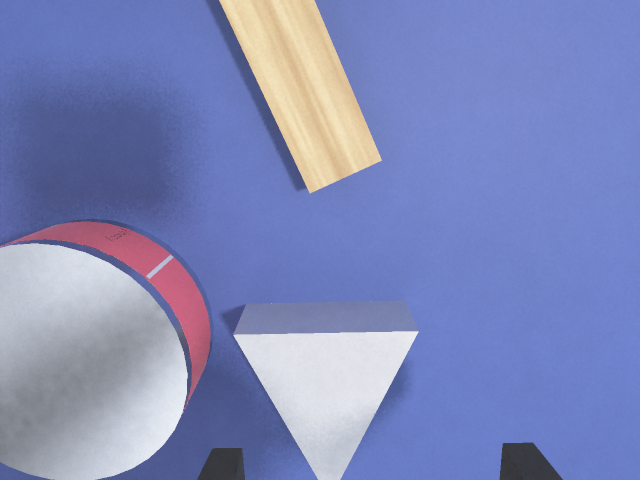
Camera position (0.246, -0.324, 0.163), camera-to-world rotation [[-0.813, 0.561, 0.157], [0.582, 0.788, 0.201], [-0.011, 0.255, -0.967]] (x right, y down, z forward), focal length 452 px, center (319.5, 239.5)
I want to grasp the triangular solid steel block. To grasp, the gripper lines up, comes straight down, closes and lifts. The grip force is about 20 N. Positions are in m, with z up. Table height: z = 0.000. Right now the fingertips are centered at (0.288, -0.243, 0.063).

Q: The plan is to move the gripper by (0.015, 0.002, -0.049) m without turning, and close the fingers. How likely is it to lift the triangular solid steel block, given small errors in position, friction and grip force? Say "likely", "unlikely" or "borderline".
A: likely
